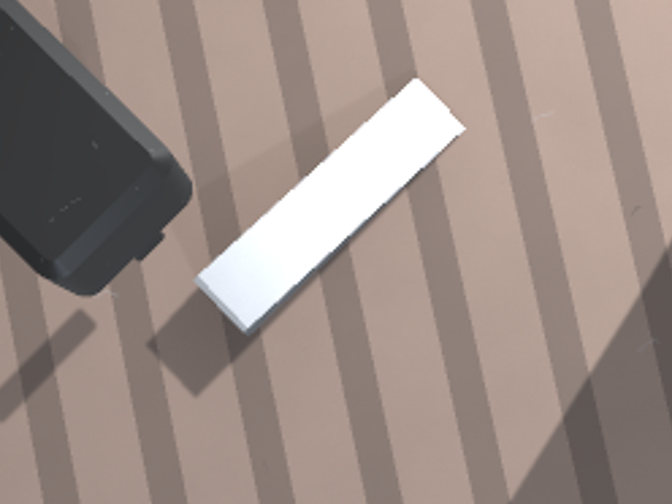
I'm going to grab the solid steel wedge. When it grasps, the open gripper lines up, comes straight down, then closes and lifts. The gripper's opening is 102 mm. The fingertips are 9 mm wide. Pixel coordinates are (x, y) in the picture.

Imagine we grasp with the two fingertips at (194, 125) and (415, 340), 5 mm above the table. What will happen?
It's held firmly, and lifts cleanly.
